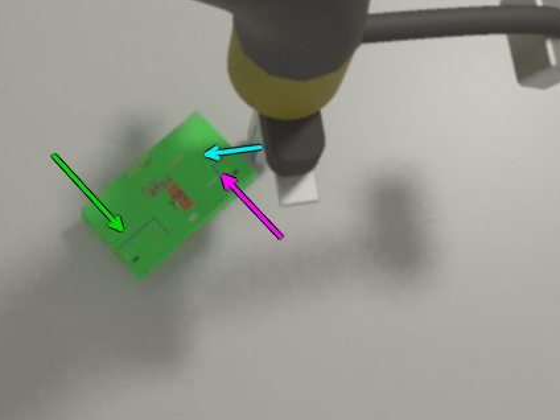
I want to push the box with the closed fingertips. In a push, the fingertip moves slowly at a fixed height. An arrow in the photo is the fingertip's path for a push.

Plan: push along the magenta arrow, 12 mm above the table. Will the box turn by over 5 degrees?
Yes
